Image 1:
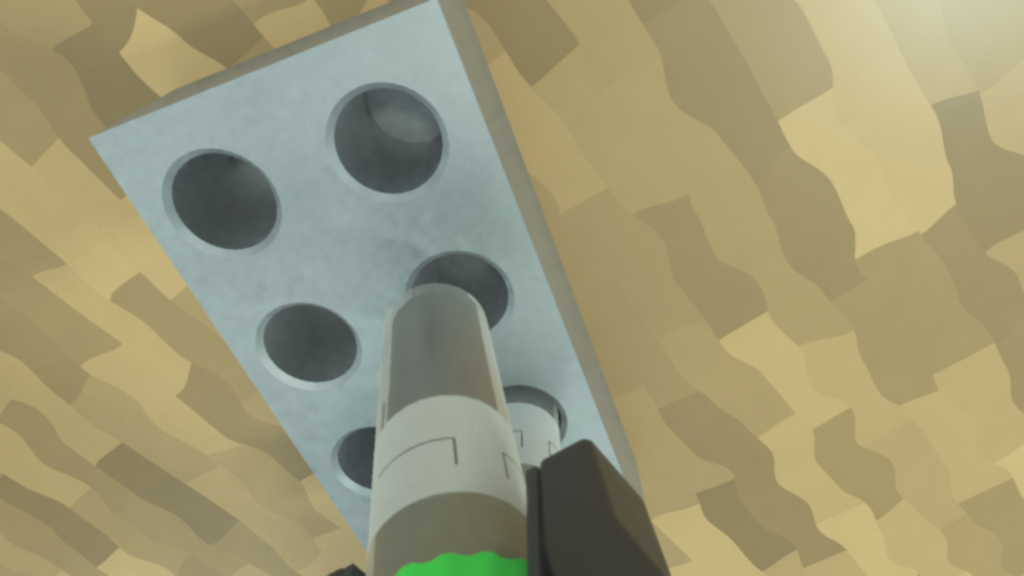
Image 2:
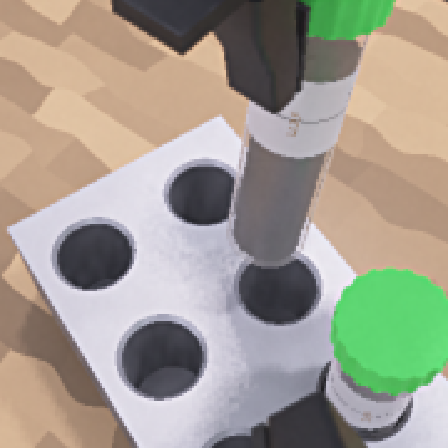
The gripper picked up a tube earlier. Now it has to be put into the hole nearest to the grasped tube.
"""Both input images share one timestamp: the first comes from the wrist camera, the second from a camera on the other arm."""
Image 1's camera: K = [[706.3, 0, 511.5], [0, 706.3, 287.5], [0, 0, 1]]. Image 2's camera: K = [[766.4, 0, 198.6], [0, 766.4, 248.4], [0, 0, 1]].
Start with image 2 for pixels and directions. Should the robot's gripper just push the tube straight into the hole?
Not yet. Swing the tube's tail end 6.0° left and 7.9° closer to the camera, pivoting on its leading end. Shift the tube 0.006 m right and 0.005 m closer to the camera. Then slide it straight in.
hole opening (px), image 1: (459, 300)
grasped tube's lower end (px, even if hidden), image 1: (435, 329)
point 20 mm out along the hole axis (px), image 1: (454, 334)
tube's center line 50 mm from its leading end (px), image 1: (444, 435)
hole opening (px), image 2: (278, 285)
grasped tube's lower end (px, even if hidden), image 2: (265, 237)
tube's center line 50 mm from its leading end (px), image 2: (289, 139)
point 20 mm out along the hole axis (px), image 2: (280, 260)
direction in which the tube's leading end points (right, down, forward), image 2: [-0.08, 0.60, 0.80]
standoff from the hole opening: 0.027 m
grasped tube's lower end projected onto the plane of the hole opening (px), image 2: (263, 272)
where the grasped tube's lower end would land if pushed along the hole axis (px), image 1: (444, 281)
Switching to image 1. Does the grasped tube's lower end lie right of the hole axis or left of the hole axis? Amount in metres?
left, 0.005 m
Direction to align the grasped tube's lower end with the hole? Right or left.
right
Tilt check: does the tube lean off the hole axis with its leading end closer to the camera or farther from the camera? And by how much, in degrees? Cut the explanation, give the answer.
farther, 6.9°
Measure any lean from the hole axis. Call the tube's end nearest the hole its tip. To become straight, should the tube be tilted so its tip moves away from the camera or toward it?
It should be tilted so its tip moves toward the camera.
